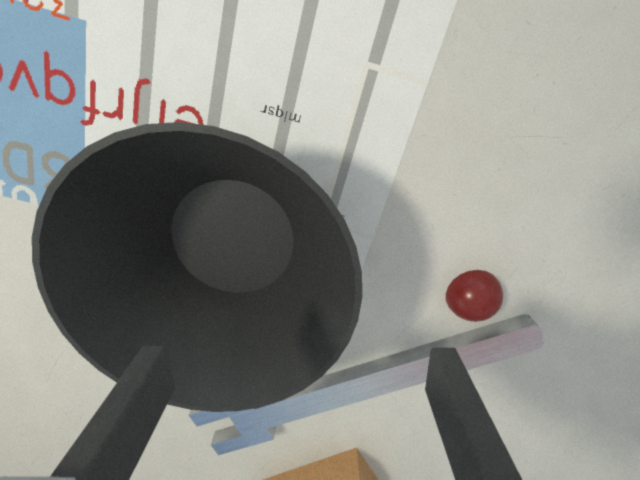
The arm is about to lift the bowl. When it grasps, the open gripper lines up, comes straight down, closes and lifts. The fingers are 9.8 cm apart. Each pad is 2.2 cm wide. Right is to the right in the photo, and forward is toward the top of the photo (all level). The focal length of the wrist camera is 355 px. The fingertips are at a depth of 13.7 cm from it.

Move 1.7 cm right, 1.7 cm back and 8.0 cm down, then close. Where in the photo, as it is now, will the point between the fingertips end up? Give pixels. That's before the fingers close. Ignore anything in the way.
(335, 295)

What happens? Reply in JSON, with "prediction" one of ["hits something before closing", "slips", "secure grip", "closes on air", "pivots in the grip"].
{"prediction": "pivots in the grip"}

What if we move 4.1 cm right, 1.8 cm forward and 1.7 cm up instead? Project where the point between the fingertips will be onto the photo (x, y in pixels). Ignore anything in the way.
(422, 361)

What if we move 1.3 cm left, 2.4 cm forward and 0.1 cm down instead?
(262, 313)

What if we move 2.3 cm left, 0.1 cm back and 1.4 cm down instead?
(247, 343)

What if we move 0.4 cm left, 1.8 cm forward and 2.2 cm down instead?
(291, 296)

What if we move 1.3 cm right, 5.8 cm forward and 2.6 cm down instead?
(333, 202)

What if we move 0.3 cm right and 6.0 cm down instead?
(312, 287)

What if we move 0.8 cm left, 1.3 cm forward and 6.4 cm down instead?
(290, 262)

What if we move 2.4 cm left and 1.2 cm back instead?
(240, 390)
